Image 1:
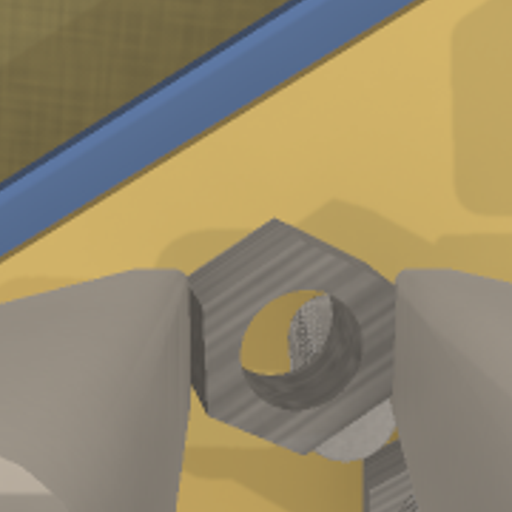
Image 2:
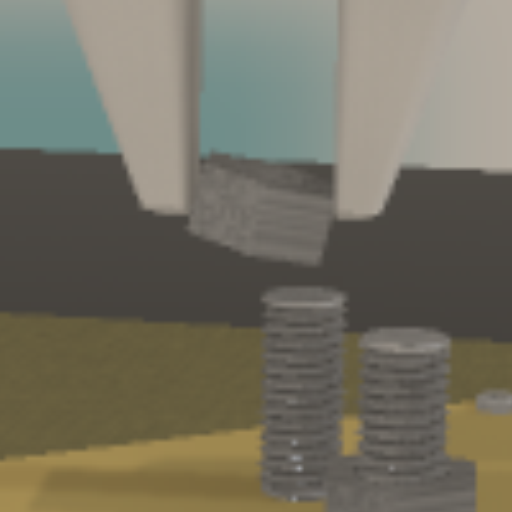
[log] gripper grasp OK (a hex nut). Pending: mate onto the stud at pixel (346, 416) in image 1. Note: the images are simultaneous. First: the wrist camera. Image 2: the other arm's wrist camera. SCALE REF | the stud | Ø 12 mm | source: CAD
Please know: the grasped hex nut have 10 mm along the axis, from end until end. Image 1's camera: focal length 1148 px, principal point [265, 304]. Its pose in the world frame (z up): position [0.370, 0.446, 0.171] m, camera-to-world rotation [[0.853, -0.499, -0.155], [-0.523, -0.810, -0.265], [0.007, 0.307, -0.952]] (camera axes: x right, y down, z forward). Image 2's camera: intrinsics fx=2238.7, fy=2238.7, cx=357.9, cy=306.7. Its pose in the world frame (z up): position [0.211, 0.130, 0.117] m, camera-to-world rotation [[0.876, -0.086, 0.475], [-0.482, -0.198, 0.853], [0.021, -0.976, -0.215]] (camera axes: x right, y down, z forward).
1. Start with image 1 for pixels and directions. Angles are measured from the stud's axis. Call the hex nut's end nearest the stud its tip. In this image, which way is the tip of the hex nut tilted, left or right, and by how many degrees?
Left, 14 degrees
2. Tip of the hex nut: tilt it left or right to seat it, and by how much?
Right by 14°
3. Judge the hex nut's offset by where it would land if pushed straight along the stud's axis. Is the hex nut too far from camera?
No
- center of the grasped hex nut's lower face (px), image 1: [276, 319]
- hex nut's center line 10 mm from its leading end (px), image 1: [302, 350]
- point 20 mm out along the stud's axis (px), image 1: [361, 499]
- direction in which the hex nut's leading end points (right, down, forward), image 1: [-0.24, -0.29, 0.93]
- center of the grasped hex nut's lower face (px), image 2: [255, 242]
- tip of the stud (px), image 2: [304, 294]
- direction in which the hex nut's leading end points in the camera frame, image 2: [-0.26, 0.94, 0.21]
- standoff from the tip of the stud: 4.7 mm
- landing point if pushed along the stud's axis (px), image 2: [254, 274]
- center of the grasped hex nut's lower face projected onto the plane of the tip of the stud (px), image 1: [275, 306]
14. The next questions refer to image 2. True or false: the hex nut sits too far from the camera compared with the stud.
True
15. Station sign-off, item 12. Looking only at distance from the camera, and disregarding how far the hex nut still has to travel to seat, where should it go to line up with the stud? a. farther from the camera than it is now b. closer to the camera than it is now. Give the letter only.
b
